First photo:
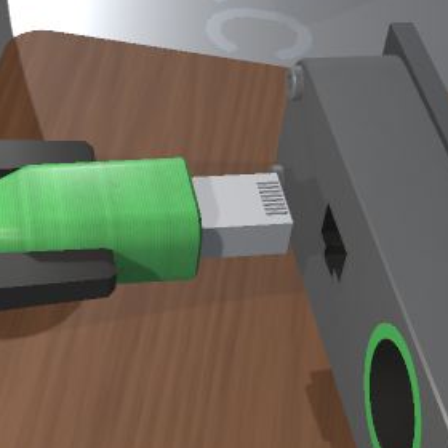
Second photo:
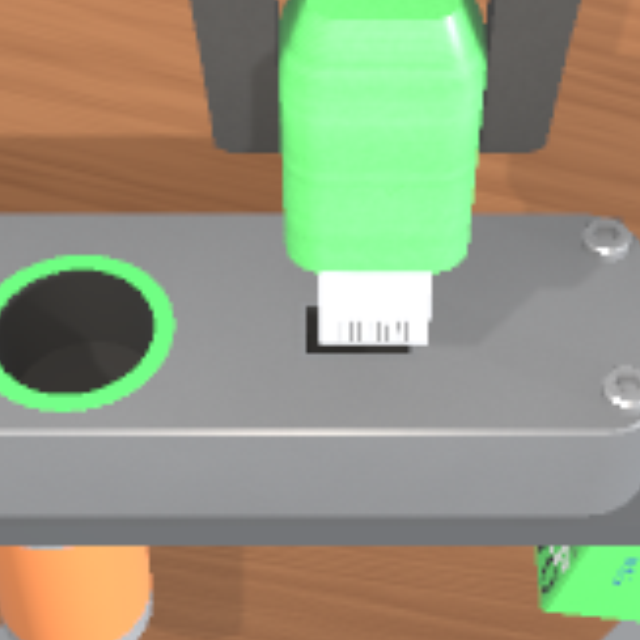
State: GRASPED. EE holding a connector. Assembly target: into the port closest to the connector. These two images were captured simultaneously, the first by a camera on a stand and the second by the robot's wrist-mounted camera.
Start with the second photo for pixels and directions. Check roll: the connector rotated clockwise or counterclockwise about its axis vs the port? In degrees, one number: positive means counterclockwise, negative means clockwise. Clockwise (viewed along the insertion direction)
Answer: 0

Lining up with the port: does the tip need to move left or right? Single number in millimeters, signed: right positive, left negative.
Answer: -2

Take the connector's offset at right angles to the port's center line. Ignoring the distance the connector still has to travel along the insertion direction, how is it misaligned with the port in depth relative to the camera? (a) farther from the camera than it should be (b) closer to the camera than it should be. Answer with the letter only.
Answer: b

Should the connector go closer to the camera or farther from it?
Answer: Farther

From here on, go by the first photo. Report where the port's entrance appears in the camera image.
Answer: (333, 242)

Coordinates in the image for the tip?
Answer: (282, 212)

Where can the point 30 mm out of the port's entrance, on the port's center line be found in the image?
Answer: (152, 253)

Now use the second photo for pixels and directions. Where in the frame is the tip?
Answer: (373, 320)

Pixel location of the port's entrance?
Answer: (358, 330)

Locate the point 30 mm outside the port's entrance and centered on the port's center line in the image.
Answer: (361, 143)

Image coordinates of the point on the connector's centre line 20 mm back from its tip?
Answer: (377, 192)

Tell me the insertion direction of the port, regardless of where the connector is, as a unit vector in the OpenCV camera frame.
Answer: [0.00, 0.62, 0.79]

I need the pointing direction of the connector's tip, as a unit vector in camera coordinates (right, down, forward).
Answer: [0.00, 0.62, 0.79]

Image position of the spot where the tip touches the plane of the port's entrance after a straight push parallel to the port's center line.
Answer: (371, 371)

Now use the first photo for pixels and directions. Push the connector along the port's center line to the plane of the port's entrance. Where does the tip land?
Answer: (337, 209)

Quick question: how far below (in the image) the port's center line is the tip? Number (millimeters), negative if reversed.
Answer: -5

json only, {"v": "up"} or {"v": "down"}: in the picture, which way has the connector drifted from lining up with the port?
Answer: {"v": "up"}
